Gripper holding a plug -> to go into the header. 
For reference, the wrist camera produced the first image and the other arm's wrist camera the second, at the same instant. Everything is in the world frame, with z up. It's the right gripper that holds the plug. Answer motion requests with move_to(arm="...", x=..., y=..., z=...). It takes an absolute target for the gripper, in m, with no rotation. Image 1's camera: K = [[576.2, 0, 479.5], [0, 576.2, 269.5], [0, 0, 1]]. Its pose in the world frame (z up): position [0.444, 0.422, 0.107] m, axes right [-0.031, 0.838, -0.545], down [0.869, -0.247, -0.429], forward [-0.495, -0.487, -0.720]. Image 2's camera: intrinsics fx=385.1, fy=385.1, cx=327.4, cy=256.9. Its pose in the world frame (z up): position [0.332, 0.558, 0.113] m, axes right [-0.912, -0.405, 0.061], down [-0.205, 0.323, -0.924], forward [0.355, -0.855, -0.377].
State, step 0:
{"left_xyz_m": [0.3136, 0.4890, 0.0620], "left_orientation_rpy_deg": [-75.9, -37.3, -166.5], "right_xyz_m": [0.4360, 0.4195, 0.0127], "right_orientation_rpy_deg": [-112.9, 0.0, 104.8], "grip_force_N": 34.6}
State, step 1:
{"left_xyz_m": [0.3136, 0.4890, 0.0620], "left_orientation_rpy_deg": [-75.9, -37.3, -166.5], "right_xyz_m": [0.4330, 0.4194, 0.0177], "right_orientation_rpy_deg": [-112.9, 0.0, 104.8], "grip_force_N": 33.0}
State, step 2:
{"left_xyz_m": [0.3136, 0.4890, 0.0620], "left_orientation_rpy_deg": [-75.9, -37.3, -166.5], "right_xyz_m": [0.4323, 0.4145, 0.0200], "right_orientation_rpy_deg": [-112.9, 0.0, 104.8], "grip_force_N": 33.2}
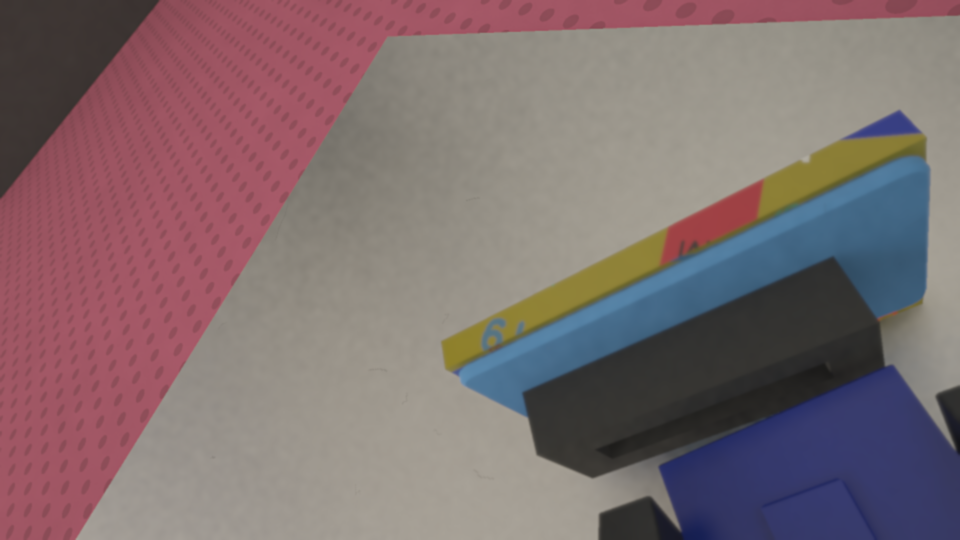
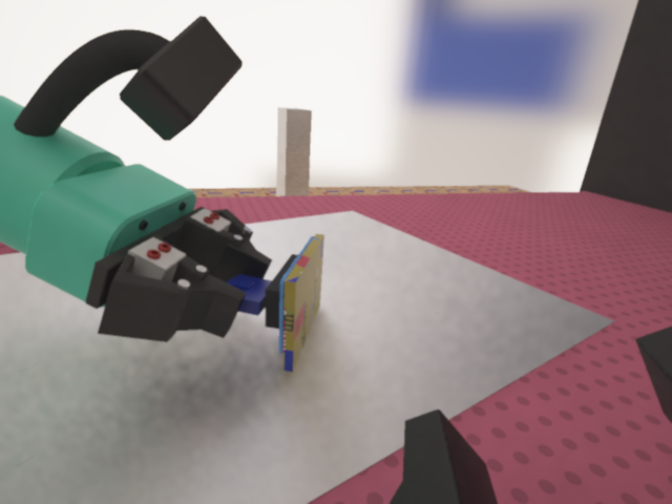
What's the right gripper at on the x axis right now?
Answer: 0.4323 m
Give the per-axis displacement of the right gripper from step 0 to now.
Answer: [-0.0037, -0.0050, 0.0073]
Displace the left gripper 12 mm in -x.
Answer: move_to(arm="left", x=0.3016, y=0.4890, z=0.0620)
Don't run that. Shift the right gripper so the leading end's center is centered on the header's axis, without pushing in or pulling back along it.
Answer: move_to(arm="right", x=0.4339, y=0.4079, z=0.0229)
